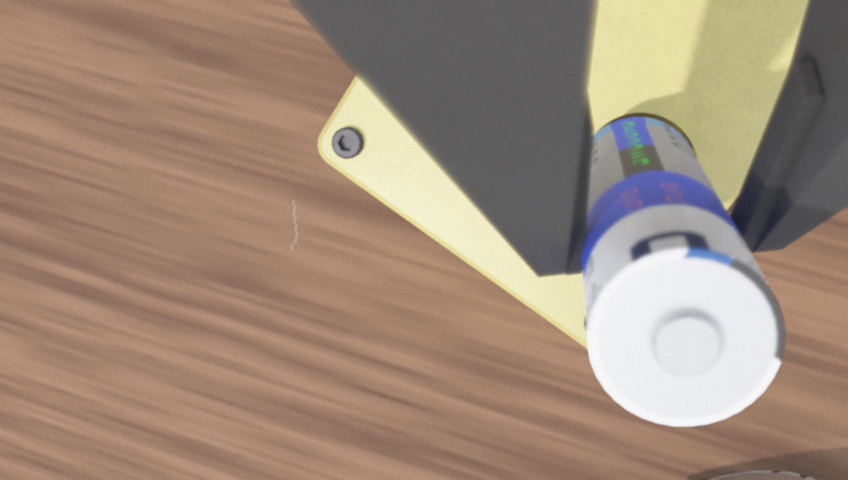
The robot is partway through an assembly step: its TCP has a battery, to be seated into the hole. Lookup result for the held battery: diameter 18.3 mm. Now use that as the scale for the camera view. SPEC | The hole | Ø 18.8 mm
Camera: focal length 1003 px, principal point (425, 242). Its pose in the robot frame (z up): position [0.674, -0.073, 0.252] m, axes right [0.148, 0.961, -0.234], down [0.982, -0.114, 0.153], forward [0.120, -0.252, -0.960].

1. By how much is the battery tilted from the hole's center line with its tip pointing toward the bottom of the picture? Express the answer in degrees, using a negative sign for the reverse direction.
-9
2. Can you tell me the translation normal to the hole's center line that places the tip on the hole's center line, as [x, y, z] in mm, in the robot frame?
[0.1, 0.2, 0.0]
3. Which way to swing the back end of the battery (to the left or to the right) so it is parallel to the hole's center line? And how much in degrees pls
Left, 6 degrees
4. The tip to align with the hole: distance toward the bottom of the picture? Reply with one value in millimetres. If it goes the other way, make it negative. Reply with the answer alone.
0.0
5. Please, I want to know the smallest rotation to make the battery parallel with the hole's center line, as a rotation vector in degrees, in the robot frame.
[5, -10, 0]
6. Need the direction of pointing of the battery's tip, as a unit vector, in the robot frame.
[-0.17, -0.08, -0.98]
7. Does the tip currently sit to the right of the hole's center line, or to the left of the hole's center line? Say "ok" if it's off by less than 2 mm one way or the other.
ok
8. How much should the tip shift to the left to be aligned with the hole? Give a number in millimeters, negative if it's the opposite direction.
-0.2
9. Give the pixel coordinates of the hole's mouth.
(638, 170)
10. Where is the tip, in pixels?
(635, 174)
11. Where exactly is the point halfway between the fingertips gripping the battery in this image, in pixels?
(654, 249)
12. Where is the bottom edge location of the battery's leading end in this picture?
(633, 230)
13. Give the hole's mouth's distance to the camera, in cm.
16.8 cm
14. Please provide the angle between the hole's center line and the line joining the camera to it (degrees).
5 degrees
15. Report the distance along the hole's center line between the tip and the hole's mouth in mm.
Can't tell exactly from nearly end-on: roughly 0 to 11 mm. A side view would settle it.
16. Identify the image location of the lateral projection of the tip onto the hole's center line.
(637, 174)
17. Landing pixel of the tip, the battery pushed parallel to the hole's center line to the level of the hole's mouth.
(637, 169)
